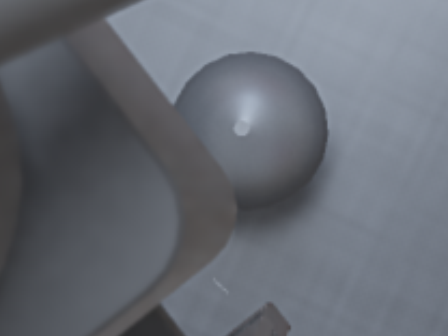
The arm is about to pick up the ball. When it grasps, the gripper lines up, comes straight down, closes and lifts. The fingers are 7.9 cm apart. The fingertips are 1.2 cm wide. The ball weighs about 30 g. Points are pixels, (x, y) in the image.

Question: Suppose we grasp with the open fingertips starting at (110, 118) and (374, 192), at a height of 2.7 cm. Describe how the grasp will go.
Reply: It's held firmly, and lifts cleanly.
